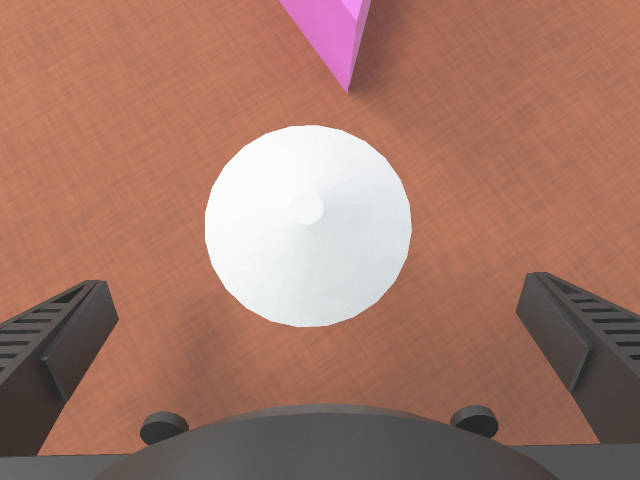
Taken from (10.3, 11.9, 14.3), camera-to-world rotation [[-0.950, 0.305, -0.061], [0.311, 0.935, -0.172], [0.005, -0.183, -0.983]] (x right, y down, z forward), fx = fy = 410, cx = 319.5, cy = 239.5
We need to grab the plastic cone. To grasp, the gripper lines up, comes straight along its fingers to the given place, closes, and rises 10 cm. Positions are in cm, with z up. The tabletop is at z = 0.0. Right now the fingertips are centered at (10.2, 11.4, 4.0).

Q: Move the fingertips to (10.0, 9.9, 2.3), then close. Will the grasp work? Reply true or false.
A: false

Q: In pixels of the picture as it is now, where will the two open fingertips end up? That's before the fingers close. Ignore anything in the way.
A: (137, 251) and (476, 245)

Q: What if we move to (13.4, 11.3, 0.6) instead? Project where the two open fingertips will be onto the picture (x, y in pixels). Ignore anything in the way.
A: (69, 332) and (379, 326)

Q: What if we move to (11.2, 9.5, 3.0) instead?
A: (82, 246) and (443, 240)

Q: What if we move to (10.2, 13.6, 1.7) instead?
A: (169, 375) and (511, 368)

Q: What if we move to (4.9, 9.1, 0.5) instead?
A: (297, 193) and (584, 189)

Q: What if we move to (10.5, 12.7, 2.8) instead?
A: (134, 351) and (506, 344)

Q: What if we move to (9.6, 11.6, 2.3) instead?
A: (162, 301) and (511, 295)

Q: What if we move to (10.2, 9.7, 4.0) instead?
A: (98, 234) and (493, 227)
